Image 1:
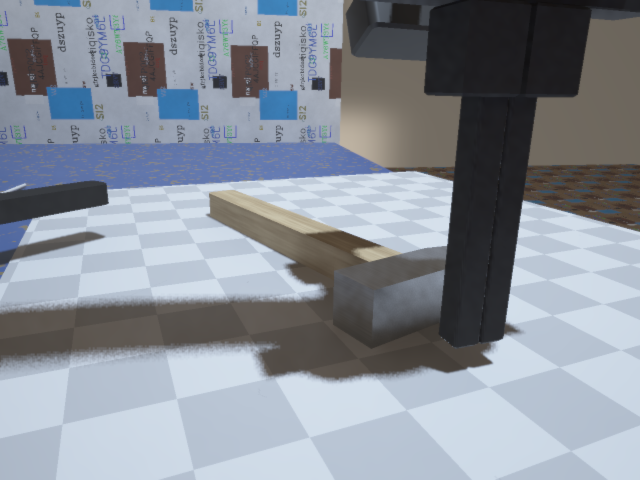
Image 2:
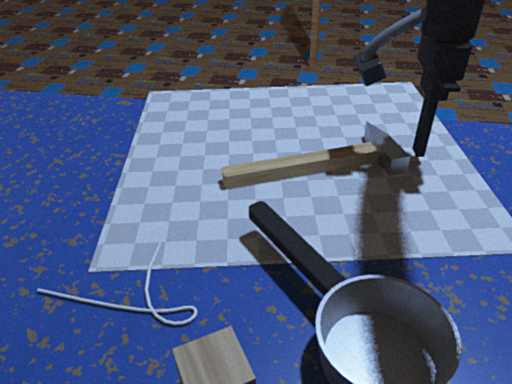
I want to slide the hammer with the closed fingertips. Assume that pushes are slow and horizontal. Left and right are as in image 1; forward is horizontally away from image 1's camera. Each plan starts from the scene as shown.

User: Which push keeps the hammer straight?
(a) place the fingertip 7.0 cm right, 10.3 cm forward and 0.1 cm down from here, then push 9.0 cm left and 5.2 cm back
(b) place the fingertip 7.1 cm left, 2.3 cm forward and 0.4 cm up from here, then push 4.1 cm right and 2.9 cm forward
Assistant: (b)

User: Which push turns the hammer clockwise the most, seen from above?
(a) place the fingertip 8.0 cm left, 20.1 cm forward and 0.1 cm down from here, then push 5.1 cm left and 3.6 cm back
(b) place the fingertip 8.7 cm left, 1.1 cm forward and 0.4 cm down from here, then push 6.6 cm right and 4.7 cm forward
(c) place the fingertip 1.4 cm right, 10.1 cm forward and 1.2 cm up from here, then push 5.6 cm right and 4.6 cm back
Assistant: (c)

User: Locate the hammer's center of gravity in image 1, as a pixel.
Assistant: (397, 278)

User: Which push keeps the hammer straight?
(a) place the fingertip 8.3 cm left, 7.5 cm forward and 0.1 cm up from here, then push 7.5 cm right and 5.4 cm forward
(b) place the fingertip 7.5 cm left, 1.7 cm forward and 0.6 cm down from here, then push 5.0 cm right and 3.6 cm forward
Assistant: (b)

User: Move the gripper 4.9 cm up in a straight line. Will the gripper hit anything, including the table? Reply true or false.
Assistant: false
